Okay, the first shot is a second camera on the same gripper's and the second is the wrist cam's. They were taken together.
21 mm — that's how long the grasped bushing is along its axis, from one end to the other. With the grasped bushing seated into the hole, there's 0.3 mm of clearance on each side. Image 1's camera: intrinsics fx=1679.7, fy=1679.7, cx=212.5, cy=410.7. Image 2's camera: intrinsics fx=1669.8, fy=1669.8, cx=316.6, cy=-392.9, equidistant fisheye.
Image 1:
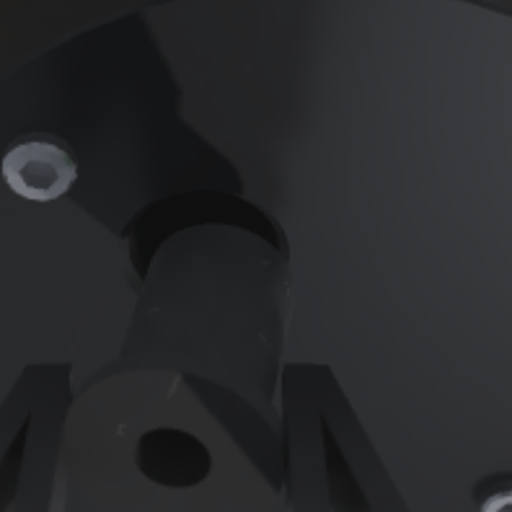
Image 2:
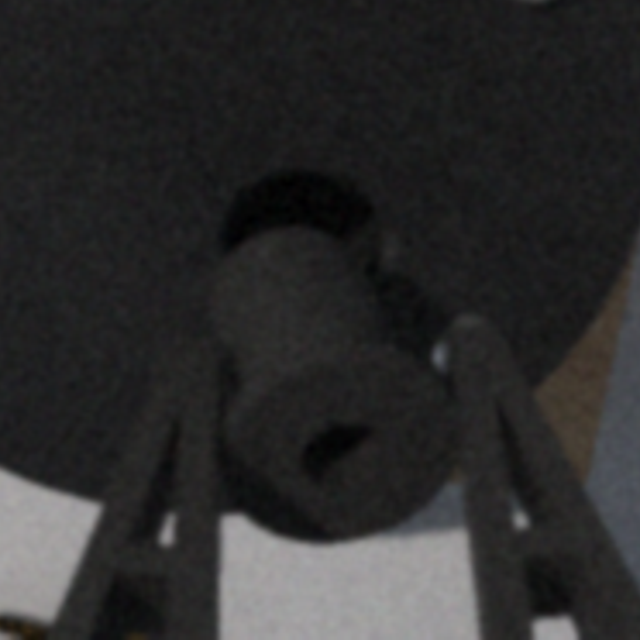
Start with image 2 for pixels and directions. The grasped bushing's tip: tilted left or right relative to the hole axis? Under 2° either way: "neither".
left
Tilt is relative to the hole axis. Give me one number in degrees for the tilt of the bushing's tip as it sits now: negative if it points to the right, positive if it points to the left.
+10°
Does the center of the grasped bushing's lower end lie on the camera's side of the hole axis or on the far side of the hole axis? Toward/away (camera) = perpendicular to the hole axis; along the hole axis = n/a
far side
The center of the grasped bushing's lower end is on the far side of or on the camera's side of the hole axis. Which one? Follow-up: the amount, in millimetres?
far side, 1.4 mm
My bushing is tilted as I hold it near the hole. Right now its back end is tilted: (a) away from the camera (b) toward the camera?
a
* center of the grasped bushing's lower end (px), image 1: [221, 286]
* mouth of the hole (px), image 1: [203, 255]
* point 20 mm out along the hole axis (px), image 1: [202, 430]
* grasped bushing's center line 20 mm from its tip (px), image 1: [175, 447]
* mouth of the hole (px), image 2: [305, 248]
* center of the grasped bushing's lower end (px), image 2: [288, 293]
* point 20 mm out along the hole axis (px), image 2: [308, 370]
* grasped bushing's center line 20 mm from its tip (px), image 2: [339, 445]
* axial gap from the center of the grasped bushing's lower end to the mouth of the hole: 5.2 mm
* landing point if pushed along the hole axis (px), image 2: [288, 264]
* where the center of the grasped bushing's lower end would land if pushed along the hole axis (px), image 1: [221, 243]
